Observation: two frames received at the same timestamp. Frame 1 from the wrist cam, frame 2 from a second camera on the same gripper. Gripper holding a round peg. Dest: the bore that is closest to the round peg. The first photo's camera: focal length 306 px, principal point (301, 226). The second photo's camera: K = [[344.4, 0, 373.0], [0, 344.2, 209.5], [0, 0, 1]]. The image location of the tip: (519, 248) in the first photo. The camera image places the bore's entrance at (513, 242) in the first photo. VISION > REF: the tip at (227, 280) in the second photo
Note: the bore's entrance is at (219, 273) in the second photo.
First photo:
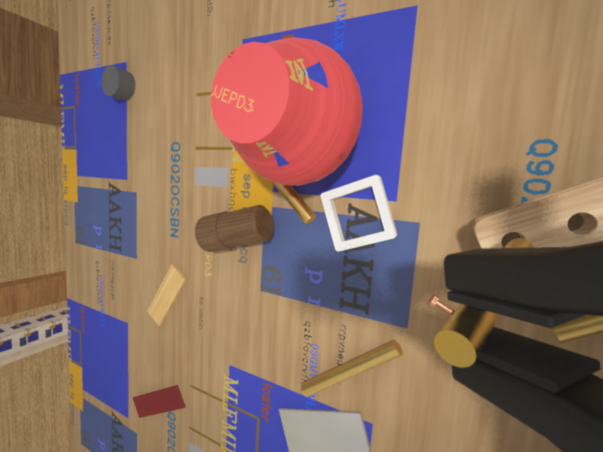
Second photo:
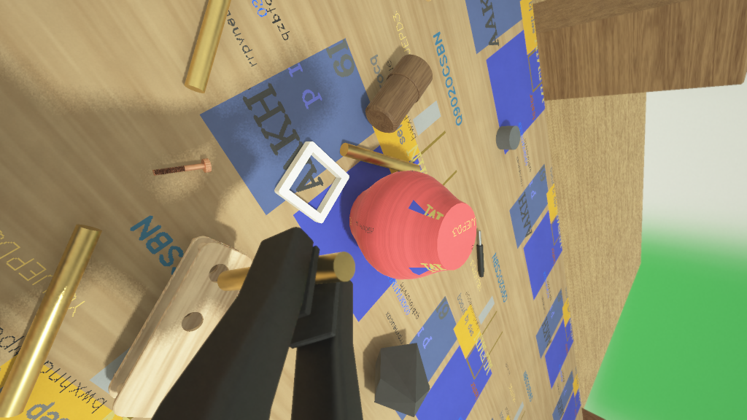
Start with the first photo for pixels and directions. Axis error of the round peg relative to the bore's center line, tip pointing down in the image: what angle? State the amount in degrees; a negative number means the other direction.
-11
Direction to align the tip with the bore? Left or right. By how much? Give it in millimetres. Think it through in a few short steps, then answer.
Tip at (519, 248), bore at (513, 242)
Gap along the axis ≈ 13.4 mm
Pushed straight in, it lands at (514, 244)
Its miss has a component of 1.1 px right
Scale that way ≈ 2.68 px/mm
Offset = 1.1 / 2.68 = 0.4 mm
Answer: 0.4 mm left
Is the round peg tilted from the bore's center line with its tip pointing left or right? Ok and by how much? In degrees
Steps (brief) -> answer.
Tip at (519, 248)
50 mm back along its center line: (487, 298)
If it were straight, that would be at (552, 276)
The difference has a component of 61.5 px left
At about 4.29 px/mm, that's 61.5 / 4.29 = 14.3 mm
Its tail end leans asin(14.3 / 50) = 17° that way, so its tip points right
Answer: 17° right
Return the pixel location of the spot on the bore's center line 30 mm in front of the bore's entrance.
(526, 253)
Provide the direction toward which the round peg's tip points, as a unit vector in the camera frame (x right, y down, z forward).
[0.69, -0.25, 0.68]
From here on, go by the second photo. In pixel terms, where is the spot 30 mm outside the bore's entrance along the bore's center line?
(244, 292)
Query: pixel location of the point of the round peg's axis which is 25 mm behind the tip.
(255, 277)
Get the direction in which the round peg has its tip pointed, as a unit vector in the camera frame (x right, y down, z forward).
[-0.74, 0.19, 0.65]
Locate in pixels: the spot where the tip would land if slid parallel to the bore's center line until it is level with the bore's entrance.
(217, 272)
